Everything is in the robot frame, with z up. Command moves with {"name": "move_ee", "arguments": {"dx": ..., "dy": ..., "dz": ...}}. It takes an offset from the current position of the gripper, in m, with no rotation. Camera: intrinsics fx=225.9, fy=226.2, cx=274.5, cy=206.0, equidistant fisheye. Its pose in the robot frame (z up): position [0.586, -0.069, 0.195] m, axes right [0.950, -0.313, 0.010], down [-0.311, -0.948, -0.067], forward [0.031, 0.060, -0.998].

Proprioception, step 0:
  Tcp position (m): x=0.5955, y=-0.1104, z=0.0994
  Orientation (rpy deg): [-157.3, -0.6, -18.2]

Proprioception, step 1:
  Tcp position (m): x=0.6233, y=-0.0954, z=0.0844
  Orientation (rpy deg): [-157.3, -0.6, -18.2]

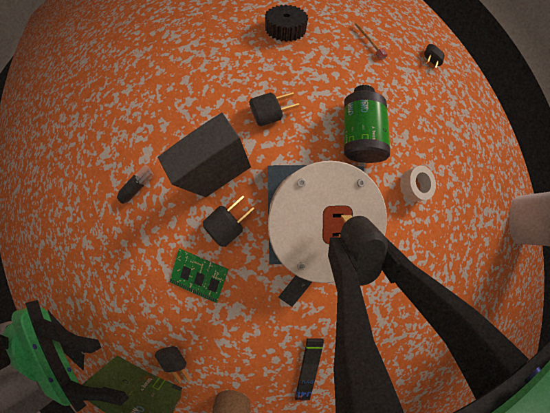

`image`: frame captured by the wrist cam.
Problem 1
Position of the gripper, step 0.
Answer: x=0.5955, y=-0.1104, z=0.0994
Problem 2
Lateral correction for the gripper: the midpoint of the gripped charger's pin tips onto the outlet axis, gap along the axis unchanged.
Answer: {"name": "move_ee", "arguments": {"dx": -0.0012, "dy": -0.0014, "dz": -0.0003}}
